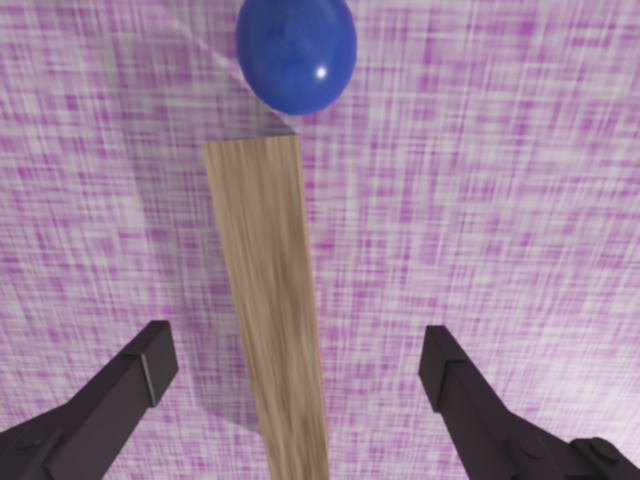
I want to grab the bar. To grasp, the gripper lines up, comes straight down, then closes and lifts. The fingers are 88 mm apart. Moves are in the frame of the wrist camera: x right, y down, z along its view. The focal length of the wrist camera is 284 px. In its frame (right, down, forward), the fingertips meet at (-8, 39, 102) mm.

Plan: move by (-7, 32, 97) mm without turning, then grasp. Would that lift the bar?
Yes

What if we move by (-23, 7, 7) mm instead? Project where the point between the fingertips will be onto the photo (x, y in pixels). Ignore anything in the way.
(238, 358)

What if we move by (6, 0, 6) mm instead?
(314, 341)

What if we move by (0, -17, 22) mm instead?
(302, 290)

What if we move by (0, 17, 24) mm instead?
(302, 365)

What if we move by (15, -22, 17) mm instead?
(336, 279)

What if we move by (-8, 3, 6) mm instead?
(277, 350)

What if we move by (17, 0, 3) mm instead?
(345, 345)

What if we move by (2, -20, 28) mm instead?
(306, 281)
